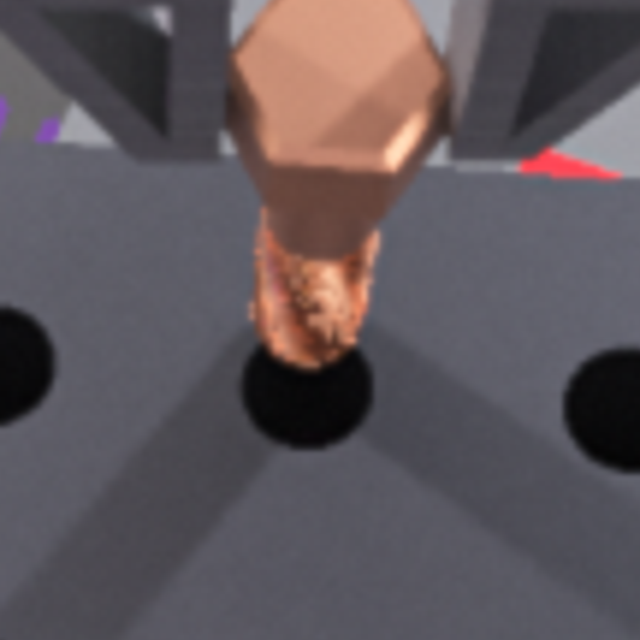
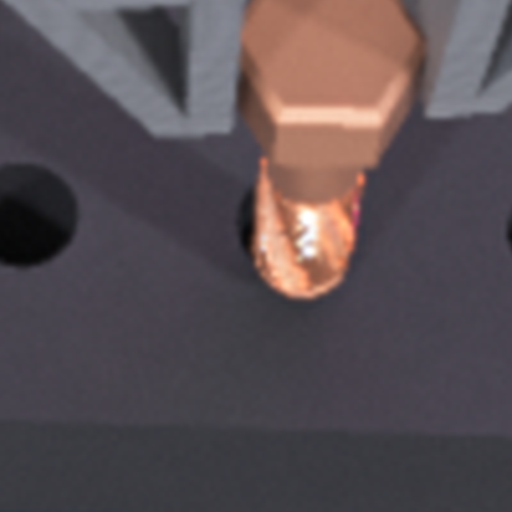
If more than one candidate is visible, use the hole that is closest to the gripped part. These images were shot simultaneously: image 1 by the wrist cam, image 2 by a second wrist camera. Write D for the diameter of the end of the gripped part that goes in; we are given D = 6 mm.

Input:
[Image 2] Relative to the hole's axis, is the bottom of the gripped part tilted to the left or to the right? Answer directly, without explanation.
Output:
right
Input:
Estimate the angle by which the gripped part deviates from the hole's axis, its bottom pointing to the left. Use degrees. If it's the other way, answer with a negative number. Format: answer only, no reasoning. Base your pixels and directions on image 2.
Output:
-3
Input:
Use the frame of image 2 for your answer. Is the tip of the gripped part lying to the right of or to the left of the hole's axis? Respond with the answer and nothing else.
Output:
right
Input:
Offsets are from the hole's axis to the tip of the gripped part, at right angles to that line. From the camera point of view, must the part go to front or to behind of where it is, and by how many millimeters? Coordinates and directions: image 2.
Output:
To behind, 2.9 mm
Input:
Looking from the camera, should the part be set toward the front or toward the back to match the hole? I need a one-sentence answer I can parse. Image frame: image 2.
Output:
It should be set toward the back.
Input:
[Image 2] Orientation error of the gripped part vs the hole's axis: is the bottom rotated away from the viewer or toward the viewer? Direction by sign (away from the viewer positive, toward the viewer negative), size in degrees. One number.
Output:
+1
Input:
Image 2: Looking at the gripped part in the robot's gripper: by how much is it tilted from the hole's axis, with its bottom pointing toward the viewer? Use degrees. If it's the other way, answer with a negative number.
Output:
-1
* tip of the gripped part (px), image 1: (307, 315)
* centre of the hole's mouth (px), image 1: (307, 387)
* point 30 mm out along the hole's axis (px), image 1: (303, 147)
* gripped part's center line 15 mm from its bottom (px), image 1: (322, 199)
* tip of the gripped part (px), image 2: (301, 253)
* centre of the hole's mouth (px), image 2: (293, 224)
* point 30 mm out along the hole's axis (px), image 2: (349, 2)
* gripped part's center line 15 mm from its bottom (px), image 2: (314, 152)
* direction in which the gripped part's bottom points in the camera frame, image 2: [0.00, 0.45, 0.89]
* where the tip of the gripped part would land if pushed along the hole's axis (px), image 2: (297, 269)
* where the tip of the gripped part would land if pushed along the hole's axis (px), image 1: (307, 334)
